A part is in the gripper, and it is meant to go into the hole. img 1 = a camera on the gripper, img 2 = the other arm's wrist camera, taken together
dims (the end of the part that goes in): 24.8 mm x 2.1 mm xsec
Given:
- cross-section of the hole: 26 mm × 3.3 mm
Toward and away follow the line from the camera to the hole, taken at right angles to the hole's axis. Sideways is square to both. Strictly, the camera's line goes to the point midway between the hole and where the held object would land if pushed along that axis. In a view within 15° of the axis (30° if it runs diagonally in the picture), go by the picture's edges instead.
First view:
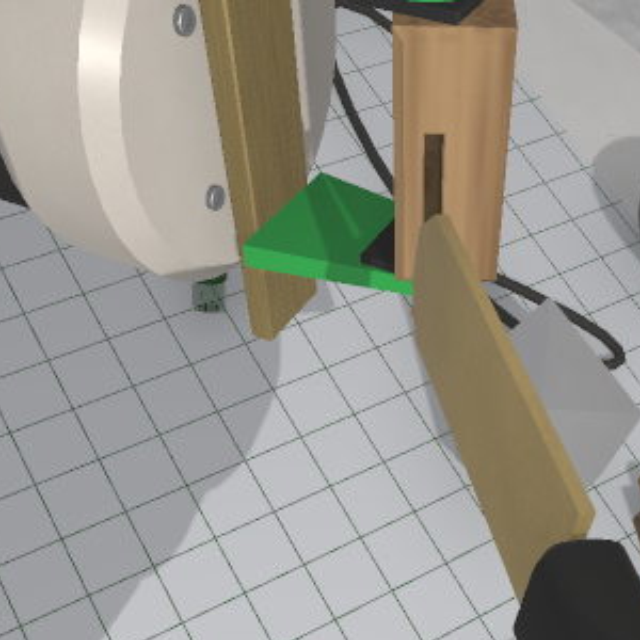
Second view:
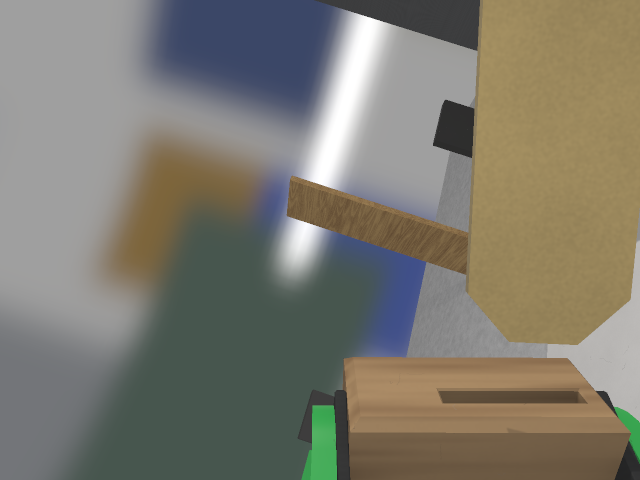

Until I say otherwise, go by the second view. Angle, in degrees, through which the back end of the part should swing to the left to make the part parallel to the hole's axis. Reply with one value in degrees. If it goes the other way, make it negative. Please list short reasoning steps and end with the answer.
Tip at [541, 342]
50 mm back along its center line: [565, 24]
If it were straight, that would be at [623, 0]
The difference has a component of 55.3 px to the left
At about 8.41 px/mm, that's 55.3 / 8.41 = 6.6 mm
Its back end leans asin(6.6 / 50) = 8° that way, so its tip points to the right
Answer: -8

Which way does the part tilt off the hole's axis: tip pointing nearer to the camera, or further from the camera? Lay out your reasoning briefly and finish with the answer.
If it were straight, the part would be seen about 59° from end-on
It's seen about 72° from end-on
Its back end leans 72 - 59 = 13° further from the camera, so its tip points nearer to the camera
Answer: Nearer

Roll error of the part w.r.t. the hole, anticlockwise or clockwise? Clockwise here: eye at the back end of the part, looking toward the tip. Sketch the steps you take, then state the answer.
Across its tip, its midline runs from [508, 340] to [576, 343]
Matched to the hole, that would run from [509, 342] to [573, 342]
So it's rolled about 7° clockwise
Answer: Clockwise

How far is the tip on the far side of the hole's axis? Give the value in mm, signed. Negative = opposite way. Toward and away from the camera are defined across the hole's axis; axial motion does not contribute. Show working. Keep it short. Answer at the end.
The second view: tip at [541, 342], hole at [512, 395]
The first view: tip at [418, 254], hole at [432, 204]
Let g be the gap along the axis, d the offset away from the second view's camera, and s the offset to the right in the second view
s ≈ 2.6 mm
In the second view it looks 9.7 mm out along the axis: 0.79 g + 0.61 d - 0.01 s = 9.7
In the first view it looks -2.4 mm across the axis (right is positive): 0.85 d - 0.53 s = -2.4
Solving: g = 13.2 mm, d = -1.2 mm
Answer: -1.2
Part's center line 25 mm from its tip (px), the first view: [458, 345]
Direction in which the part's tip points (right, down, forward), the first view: [-0.25, -0.74, 0.62]
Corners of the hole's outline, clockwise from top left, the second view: [438, 389], [578, 389], [588, 402], [443, 401]
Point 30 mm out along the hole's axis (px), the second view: [546, 243]
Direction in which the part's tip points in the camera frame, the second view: [-0.01, 0.99, 0.13]
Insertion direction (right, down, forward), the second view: [-0.01, 0.93, 0.38]
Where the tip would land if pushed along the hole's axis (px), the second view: [526, 405]
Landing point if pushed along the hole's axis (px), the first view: [419, 212]
